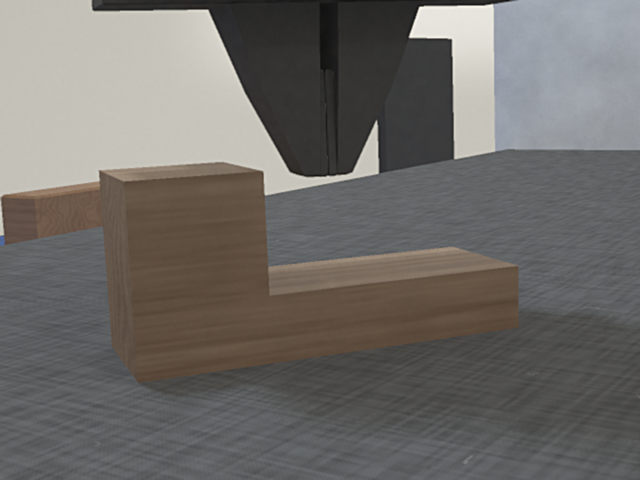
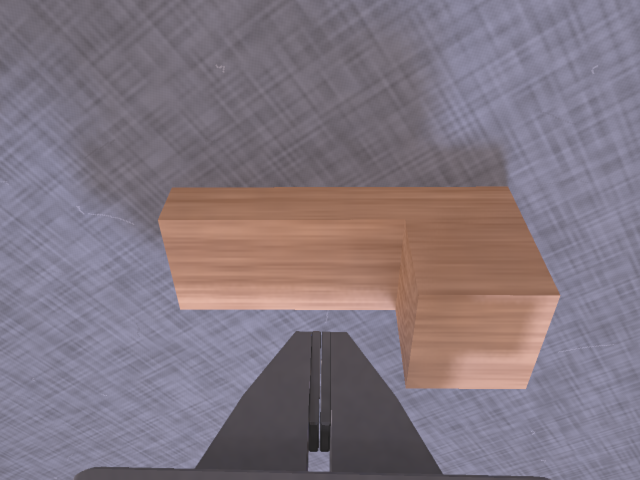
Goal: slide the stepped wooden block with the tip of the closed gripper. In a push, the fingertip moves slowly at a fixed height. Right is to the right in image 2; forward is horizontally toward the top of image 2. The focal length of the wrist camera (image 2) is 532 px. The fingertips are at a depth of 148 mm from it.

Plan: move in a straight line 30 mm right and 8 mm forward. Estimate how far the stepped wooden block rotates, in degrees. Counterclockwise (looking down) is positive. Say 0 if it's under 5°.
0

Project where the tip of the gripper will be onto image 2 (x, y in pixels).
(433, 326)
